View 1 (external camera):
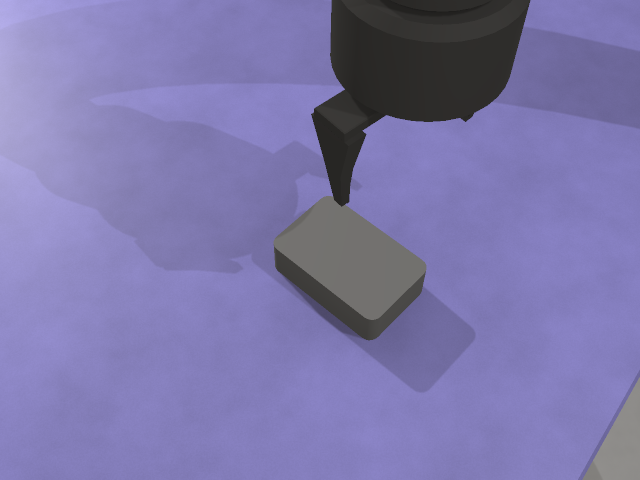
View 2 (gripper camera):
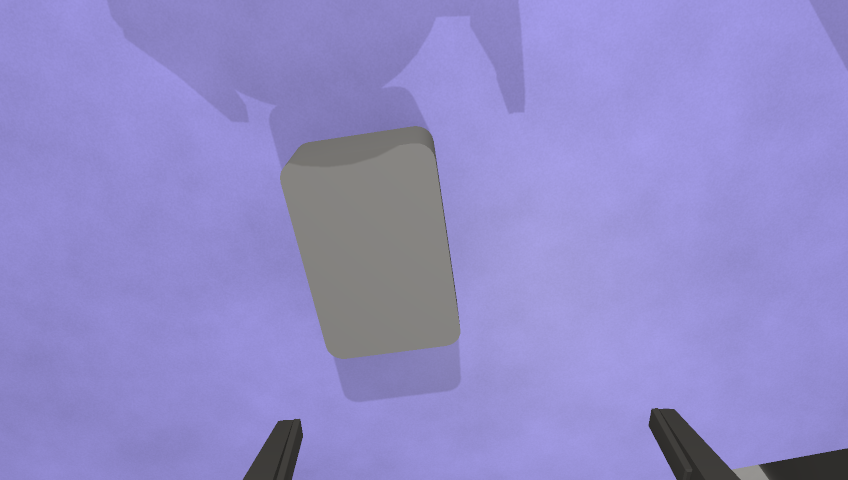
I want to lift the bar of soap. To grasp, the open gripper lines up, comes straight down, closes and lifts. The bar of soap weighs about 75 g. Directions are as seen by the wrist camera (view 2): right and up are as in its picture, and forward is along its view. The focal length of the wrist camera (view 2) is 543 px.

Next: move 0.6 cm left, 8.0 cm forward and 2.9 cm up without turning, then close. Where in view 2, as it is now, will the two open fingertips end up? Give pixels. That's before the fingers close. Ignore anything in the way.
[333, 281] and [547, 274]

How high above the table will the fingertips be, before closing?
0.9 cm

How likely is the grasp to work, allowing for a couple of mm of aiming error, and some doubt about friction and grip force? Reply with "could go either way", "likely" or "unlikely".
unlikely
